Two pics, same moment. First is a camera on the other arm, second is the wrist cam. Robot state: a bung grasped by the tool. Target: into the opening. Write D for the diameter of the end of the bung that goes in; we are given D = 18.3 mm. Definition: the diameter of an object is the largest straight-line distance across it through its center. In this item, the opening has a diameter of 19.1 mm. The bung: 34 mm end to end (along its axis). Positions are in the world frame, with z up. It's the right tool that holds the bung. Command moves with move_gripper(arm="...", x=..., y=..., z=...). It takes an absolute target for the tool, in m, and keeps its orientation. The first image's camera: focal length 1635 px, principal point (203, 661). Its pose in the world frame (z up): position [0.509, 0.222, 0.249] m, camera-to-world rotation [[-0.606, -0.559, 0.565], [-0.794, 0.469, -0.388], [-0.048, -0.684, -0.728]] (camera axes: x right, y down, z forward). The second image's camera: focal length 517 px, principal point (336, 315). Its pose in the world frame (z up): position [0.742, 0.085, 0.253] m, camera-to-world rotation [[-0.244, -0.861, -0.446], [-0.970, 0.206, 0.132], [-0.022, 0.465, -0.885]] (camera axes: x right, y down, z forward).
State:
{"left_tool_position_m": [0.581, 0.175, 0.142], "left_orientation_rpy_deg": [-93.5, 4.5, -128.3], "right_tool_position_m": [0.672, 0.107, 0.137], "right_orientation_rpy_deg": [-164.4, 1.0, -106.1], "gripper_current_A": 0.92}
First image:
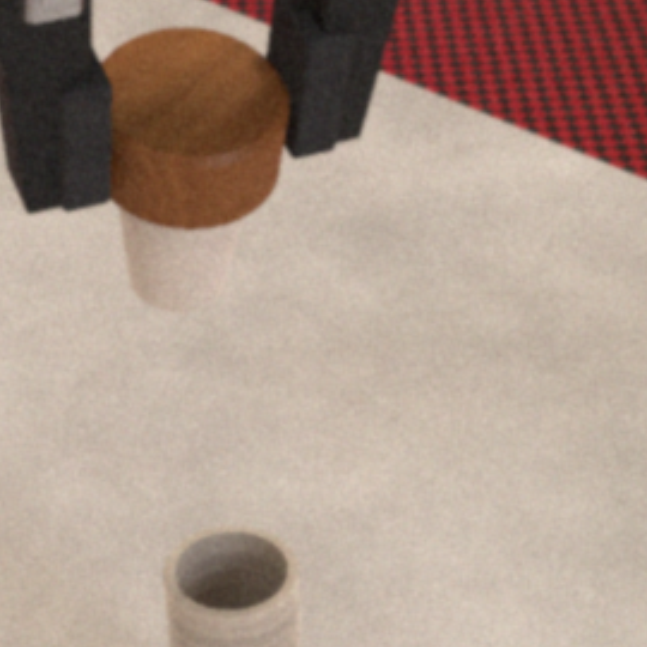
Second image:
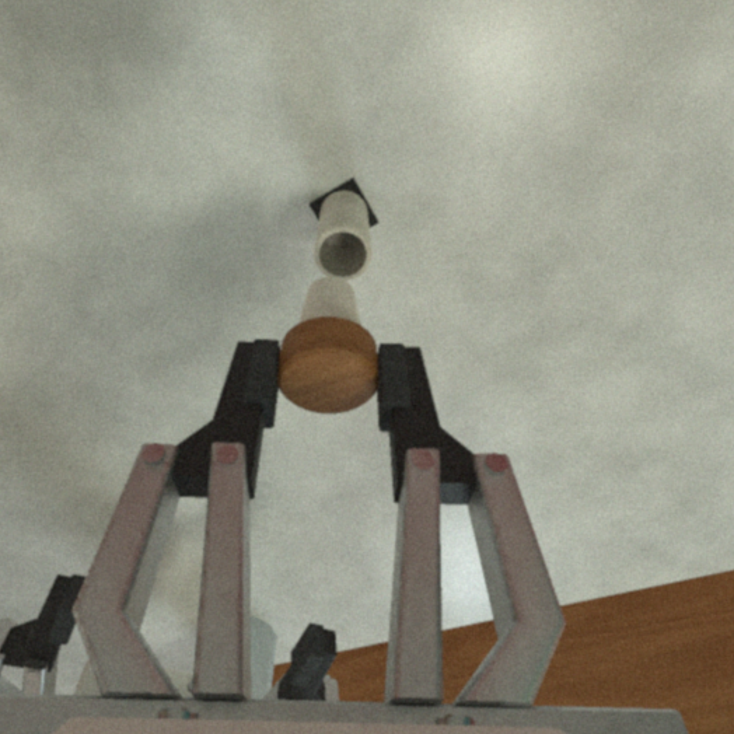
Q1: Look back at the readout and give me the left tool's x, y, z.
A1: [0.581, 0.175, 0.142]
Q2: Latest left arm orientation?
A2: [-93.5, 4.5, -128.3]
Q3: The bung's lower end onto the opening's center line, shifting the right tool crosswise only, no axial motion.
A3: move_gripper(arm="right", x=0.663, y=0.106, z=0.137)
